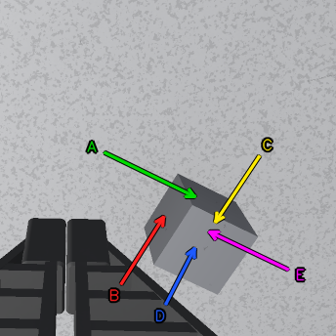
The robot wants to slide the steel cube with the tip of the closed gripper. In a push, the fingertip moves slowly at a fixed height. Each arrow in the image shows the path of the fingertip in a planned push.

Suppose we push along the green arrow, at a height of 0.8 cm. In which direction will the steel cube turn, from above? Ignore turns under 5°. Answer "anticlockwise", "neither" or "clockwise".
clockwise

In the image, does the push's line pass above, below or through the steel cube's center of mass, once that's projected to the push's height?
Above it

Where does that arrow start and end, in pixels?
From [104, 152] to [194, 196]
